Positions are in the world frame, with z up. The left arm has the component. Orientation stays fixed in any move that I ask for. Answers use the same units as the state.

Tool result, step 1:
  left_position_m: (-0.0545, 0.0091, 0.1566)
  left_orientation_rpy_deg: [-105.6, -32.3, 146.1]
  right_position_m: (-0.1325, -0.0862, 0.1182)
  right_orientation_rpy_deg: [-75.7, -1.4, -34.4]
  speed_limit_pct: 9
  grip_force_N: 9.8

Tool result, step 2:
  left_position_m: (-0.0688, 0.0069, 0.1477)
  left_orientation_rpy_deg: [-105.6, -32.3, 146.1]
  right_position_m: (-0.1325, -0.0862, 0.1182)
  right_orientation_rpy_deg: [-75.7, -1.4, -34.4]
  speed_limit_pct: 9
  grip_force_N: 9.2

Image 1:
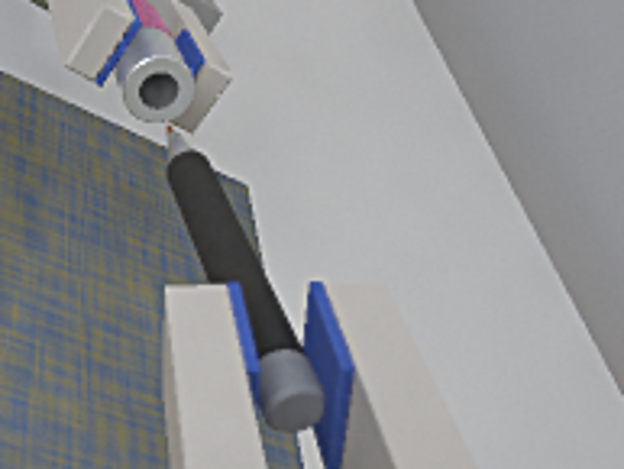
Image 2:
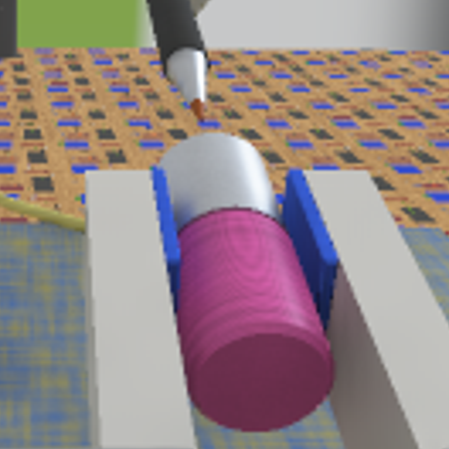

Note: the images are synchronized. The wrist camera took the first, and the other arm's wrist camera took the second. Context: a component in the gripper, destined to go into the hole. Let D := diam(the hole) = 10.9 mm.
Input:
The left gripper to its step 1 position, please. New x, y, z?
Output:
(-0.0545, 0.0091, 0.1566)
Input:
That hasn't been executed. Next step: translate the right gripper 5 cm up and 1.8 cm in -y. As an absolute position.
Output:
(-0.1325, -0.1042, 0.1682)
